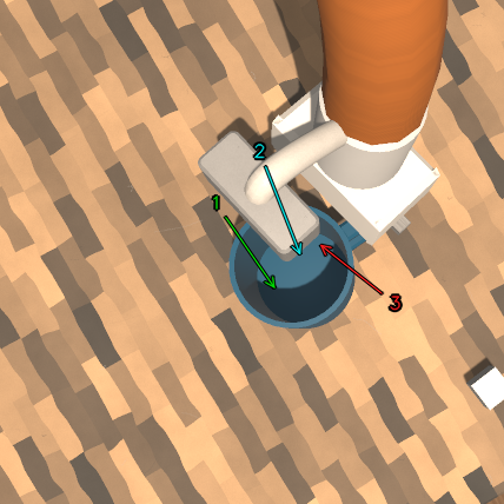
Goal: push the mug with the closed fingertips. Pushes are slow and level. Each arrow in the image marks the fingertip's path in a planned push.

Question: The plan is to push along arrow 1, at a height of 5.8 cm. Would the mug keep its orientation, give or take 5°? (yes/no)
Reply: no
